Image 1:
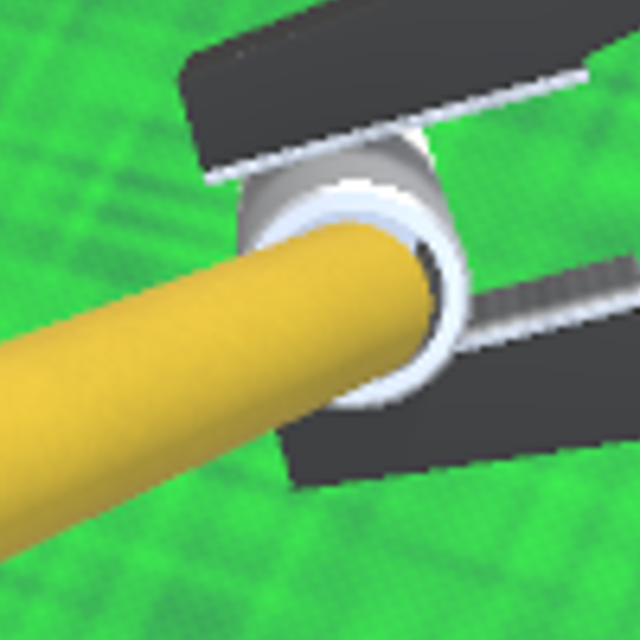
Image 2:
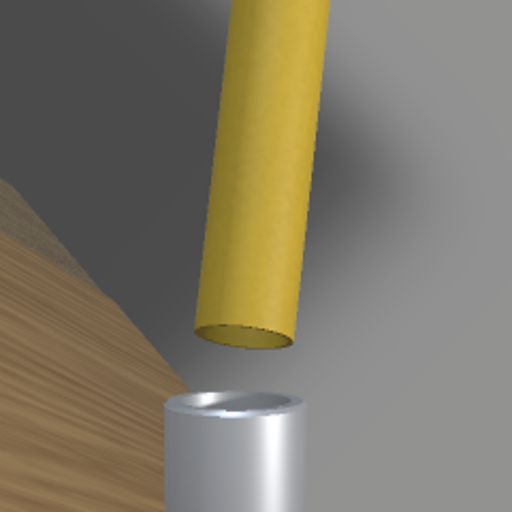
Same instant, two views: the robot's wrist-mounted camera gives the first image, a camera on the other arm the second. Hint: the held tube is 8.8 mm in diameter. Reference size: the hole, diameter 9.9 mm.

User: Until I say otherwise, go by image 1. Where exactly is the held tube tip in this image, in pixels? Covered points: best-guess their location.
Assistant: [350, 302]
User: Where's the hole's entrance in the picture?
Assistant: [352, 297]
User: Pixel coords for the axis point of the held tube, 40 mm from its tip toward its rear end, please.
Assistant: [61, 424]
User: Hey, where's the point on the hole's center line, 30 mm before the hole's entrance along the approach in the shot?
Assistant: [366, 401]
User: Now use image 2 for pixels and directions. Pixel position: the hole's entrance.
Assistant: [235, 400]
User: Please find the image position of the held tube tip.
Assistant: [243, 337]
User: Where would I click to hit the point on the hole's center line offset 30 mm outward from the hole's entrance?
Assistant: [236, 42]
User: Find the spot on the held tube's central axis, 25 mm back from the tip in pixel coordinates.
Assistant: [273, 64]
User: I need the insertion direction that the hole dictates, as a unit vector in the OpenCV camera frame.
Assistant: [0.00, 0.97, 0.23]
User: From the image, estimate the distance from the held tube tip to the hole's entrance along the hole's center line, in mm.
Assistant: 6 mm
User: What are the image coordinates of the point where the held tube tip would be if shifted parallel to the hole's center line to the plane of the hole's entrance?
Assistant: [243, 400]
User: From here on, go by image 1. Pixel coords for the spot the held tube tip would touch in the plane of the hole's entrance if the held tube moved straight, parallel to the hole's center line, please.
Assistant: [347, 285]
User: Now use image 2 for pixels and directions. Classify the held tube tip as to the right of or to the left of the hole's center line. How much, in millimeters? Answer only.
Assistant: Right, 1 mm
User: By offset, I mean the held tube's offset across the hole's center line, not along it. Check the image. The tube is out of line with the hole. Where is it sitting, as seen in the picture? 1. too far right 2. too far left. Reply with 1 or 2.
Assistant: 1
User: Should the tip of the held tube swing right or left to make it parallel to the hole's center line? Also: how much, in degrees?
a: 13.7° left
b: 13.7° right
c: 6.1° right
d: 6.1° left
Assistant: c
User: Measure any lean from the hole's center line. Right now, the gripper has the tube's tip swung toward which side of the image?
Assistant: Left
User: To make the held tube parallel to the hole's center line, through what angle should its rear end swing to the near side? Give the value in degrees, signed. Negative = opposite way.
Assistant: +18.7
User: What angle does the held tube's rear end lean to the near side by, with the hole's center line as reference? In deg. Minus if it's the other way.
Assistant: -18.7
